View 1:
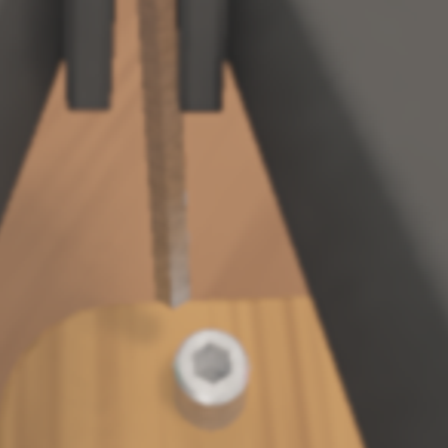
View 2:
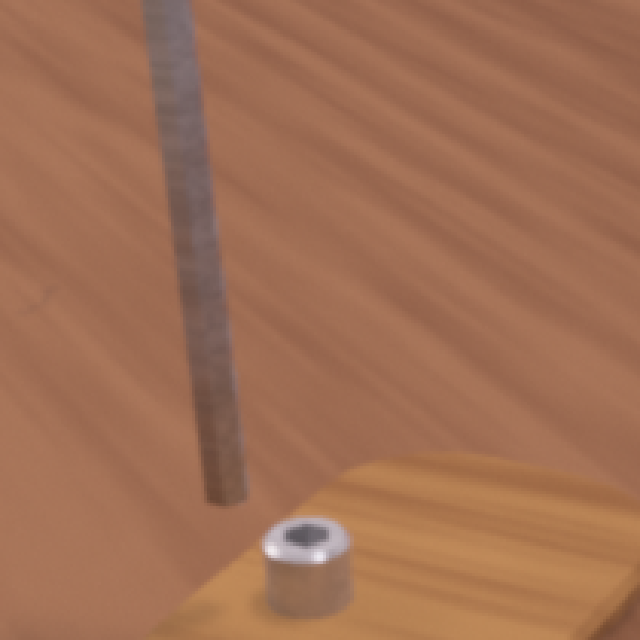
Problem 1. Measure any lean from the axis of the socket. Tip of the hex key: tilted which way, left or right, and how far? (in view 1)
3° to the right
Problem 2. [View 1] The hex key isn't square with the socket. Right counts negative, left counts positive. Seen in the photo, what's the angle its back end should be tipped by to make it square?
-3°
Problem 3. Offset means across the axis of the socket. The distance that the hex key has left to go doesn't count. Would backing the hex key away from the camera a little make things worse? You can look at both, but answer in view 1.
Yes
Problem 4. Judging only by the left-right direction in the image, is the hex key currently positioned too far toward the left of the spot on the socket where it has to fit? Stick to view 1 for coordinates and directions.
Yes
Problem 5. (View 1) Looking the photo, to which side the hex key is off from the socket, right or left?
Left
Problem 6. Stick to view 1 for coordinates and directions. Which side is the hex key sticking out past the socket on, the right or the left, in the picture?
left
